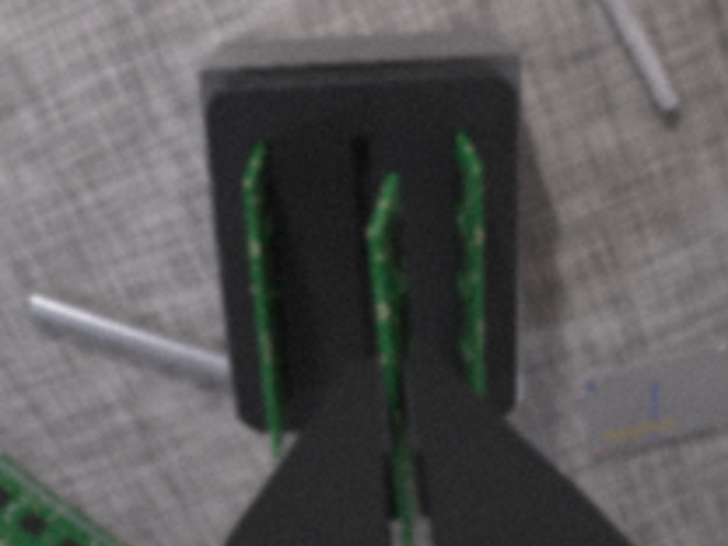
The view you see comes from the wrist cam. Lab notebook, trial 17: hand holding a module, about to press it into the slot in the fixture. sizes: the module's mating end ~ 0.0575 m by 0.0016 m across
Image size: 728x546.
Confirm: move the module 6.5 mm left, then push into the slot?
No. Swing the module's tail end 8 degrees right, pivoting on its leading end. Roll it 3 degrees clockwise, as seen from its tail end. Then make that move, and guide it straight in.
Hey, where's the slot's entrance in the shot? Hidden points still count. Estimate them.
[367, 274]
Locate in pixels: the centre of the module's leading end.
[407, 325]
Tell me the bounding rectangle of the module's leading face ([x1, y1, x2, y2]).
[388, 179, 423, 454]
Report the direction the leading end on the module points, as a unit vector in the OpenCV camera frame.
[0.08, -0.19, 0.98]
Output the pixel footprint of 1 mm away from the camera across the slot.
4.4
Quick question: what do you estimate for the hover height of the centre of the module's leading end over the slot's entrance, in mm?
26.3
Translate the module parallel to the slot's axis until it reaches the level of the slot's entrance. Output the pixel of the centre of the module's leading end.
[399, 270]
